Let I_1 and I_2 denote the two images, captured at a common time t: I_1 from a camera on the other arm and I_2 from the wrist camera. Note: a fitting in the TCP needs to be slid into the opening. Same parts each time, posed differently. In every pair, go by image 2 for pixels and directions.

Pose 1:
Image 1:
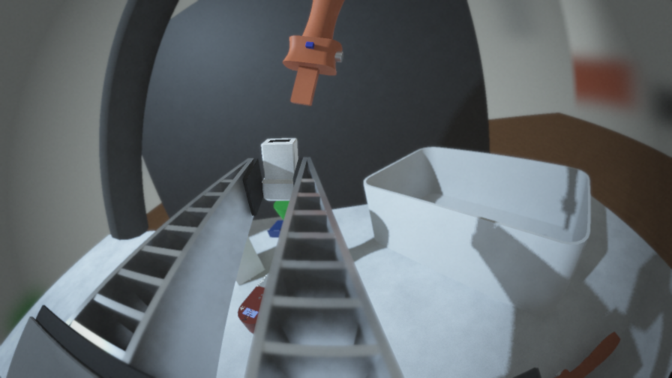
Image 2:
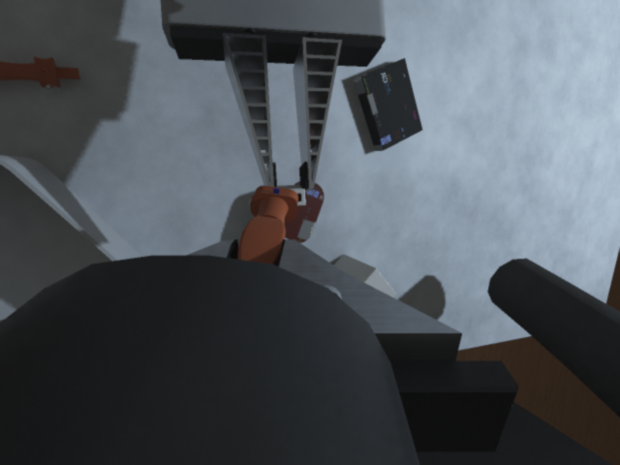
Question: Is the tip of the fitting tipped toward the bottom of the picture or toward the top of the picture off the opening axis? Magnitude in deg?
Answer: 14° up
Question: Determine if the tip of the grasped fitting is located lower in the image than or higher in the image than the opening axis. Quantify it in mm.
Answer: 4.7 mm higher
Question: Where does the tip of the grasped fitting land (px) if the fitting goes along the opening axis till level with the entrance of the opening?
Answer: (275, 189)
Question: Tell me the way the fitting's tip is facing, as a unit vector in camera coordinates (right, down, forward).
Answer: [0.00, -0.41, 0.91]

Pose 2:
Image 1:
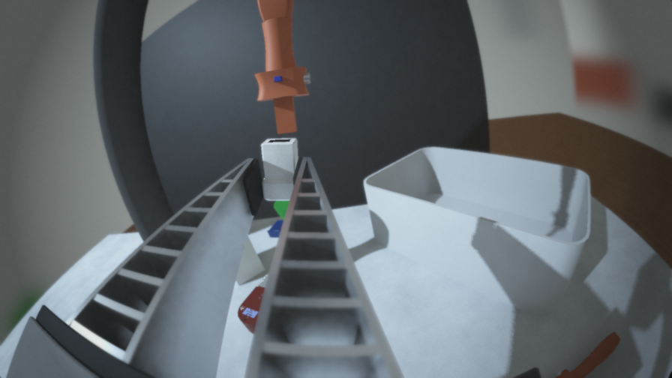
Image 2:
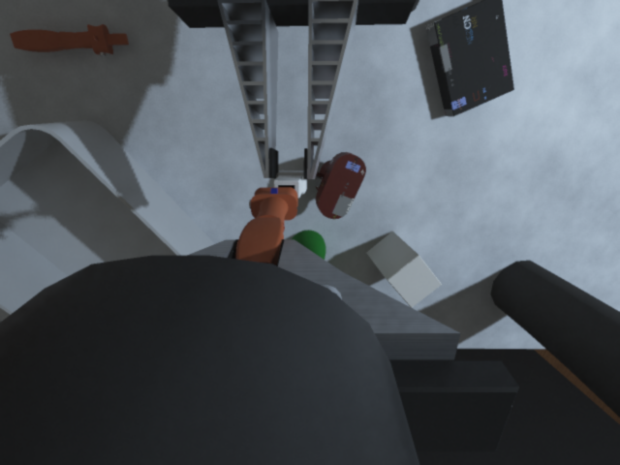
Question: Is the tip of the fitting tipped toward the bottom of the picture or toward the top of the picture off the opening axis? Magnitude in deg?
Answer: 5° up
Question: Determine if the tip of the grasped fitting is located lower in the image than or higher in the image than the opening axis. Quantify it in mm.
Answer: 0.1 mm higher
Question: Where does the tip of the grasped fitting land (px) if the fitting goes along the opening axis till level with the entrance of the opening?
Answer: (279, 189)
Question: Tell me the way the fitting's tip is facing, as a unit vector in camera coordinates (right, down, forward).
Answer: [0.00, -0.41, 0.91]
